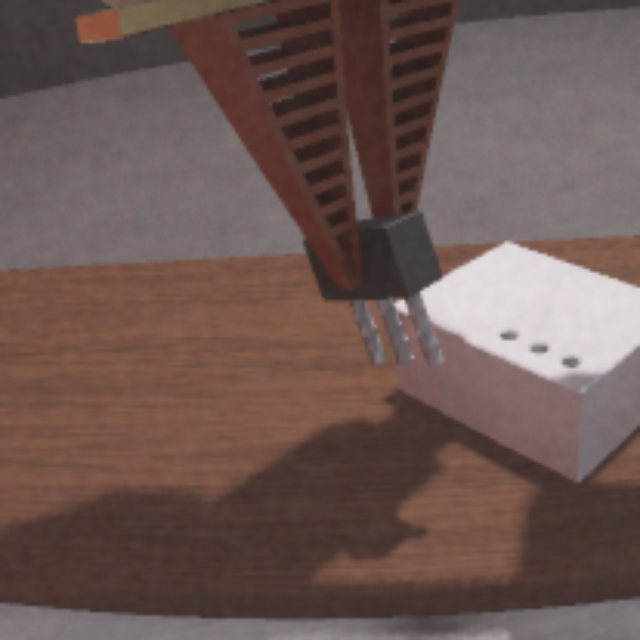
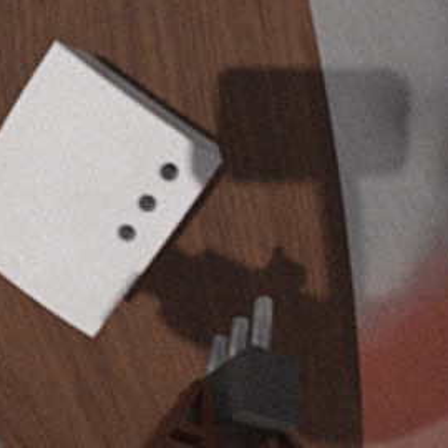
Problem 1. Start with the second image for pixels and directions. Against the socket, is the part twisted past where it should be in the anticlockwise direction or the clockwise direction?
anticlockwise
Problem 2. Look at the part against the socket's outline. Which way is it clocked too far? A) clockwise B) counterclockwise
B
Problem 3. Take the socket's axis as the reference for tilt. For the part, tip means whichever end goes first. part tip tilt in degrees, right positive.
10.3
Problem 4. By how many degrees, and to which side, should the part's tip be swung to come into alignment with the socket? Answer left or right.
10.3 degrees, left
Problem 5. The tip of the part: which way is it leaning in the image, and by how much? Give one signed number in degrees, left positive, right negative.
-10.3°
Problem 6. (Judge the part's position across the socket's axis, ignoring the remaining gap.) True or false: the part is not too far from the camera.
False
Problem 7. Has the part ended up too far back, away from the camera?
Yes
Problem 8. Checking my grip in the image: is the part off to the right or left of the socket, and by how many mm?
Right, 28.4 mm
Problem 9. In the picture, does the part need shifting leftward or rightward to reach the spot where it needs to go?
It needs shifting leftward.
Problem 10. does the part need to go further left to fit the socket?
yes
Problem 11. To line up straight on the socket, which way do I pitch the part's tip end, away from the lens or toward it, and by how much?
Away from the lens, 17.7°
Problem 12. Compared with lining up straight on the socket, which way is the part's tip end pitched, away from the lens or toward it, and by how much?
Toward the lens, 17.7°
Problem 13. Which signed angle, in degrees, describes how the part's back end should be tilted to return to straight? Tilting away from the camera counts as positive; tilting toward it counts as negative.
-17.7°
